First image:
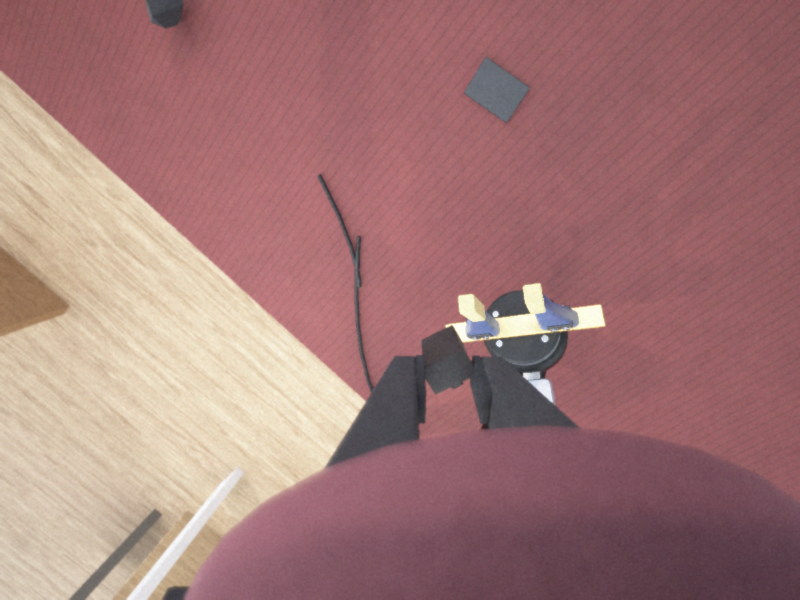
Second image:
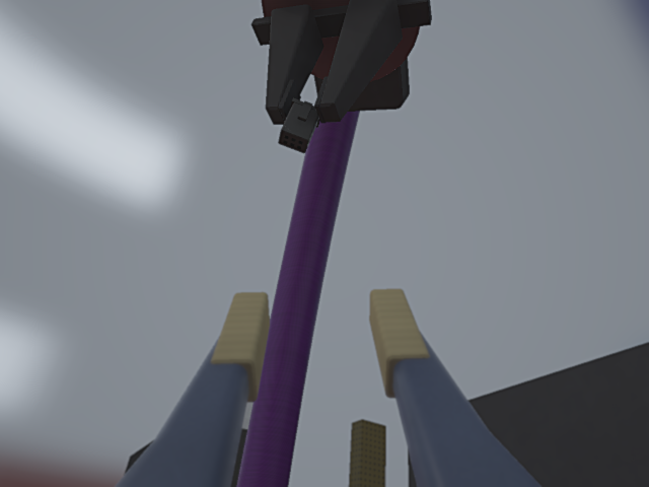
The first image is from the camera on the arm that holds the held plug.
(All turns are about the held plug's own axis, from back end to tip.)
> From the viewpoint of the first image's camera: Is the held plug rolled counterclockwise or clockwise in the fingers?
Counterclockwise
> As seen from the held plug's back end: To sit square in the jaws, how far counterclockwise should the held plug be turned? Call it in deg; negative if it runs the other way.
-30
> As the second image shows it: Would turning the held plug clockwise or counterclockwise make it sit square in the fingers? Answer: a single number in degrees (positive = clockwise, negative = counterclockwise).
-30
